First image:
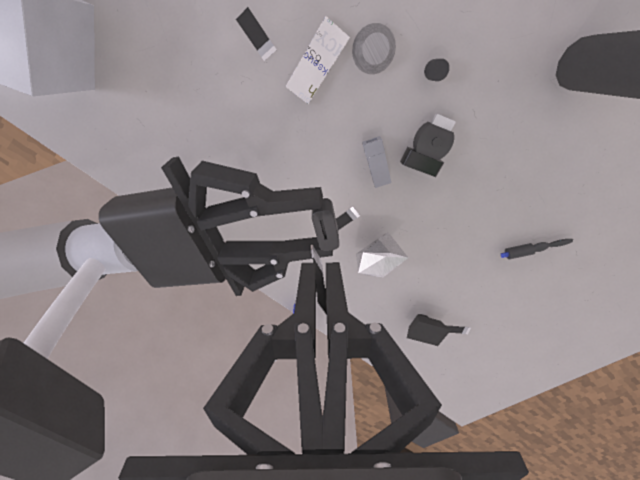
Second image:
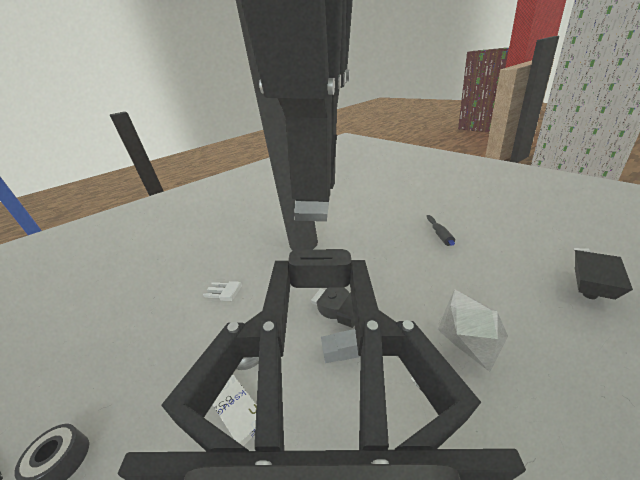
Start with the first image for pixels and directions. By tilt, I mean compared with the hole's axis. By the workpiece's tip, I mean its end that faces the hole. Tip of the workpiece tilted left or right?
Left

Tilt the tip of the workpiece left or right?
Right

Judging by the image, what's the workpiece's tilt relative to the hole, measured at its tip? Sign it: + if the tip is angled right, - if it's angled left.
-5°

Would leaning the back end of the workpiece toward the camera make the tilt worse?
No

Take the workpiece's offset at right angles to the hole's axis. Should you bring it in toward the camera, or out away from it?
Out away from it

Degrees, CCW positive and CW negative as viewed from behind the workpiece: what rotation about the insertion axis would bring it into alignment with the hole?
-10°

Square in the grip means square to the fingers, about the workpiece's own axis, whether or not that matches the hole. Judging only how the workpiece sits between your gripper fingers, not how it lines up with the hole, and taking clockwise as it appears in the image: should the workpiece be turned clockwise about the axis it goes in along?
Yes

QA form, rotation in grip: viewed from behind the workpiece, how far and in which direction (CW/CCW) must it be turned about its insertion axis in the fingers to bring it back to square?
20° CW

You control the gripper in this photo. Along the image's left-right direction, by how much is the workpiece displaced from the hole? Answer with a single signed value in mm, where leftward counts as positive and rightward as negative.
+5 mm

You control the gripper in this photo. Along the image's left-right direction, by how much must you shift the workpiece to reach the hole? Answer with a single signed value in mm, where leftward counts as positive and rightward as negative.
-5 mm
